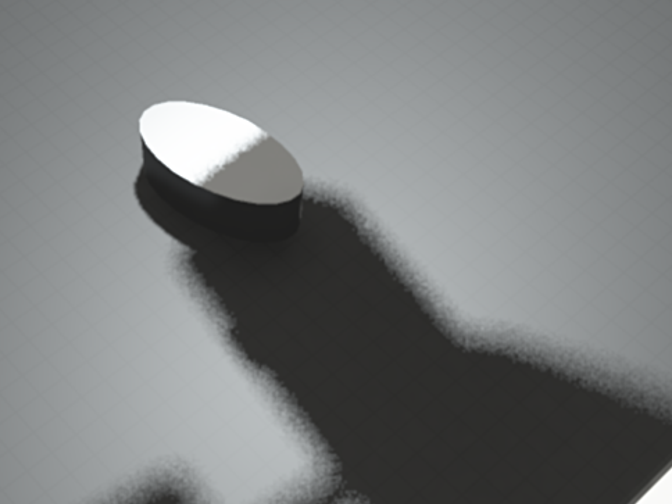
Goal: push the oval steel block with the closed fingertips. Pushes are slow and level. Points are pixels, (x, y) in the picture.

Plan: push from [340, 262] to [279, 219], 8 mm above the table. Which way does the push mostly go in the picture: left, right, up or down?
left

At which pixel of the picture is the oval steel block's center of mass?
[220, 171]

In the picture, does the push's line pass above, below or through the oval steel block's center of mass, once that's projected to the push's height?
Through it

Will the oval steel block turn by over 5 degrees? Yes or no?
No
